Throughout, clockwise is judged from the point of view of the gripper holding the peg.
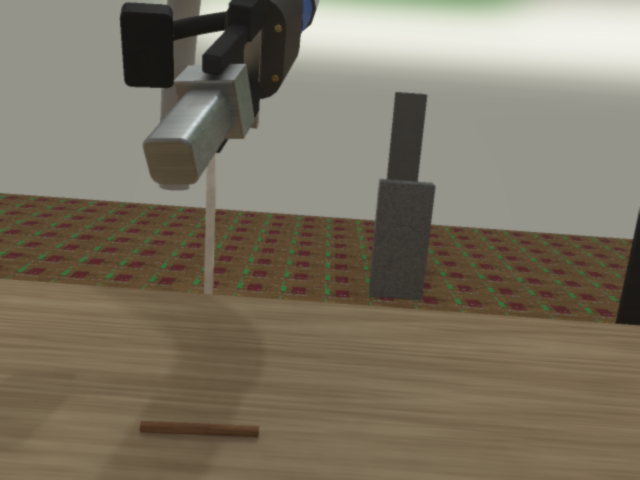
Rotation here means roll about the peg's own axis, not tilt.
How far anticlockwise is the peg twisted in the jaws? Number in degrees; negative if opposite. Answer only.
-11
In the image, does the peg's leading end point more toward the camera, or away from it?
Toward
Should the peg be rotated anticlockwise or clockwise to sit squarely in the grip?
Anticlockwise
